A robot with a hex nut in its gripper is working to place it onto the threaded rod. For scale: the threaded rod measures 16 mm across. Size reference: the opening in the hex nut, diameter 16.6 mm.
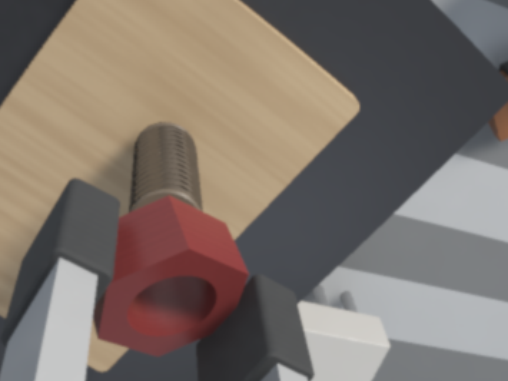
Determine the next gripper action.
Swing the hex nut's rear end 14° to the left and 15° toward the viewer, pivoting on its leading end. Move the hex nut 2 mm to the right and 1 mm away from the viewer. Then guide it straight on.

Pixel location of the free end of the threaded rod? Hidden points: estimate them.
[165, 223]

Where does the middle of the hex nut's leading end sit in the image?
[154, 253]

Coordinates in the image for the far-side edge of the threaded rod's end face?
[165, 253]

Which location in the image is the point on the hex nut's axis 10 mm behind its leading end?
[167, 292]

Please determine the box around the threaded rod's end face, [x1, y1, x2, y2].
[130, 192, 200, 253]

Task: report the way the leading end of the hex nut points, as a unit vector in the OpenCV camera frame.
[-0.25, -0.75, 0.61]

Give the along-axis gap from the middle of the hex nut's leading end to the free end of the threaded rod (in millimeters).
13
